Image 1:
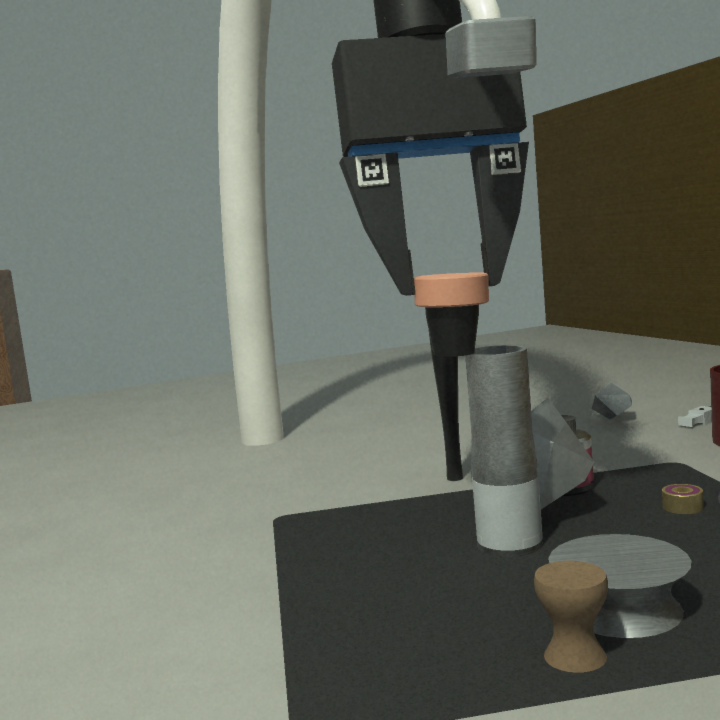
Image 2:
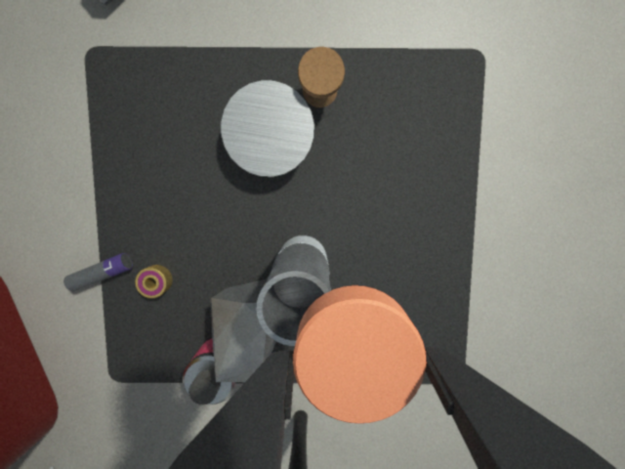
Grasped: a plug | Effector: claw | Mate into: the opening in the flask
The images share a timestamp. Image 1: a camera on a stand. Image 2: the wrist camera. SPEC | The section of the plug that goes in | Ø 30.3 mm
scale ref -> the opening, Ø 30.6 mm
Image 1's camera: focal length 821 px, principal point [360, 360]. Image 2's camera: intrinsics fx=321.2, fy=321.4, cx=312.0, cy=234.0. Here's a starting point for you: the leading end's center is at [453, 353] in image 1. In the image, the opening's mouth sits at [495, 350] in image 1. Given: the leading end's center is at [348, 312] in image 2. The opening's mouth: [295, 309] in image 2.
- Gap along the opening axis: 0.0006 m
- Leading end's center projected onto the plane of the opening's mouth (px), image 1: [454, 354]
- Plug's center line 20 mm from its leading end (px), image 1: [452, 319]
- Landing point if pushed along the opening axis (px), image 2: [348, 311]

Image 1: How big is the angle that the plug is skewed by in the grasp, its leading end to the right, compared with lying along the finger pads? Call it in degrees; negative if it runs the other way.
-2
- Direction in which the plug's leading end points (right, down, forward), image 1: [0.06, 0.99, 0.14]

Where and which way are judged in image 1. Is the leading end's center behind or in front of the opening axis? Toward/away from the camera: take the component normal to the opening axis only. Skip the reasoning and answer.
In front

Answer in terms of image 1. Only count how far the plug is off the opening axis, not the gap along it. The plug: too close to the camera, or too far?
Too close
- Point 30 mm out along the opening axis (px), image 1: [491, 298]
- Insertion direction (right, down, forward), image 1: [0.10, 0.98, 0.15]
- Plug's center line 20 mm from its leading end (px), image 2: [352, 330]
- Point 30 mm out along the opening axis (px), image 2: [290, 337]
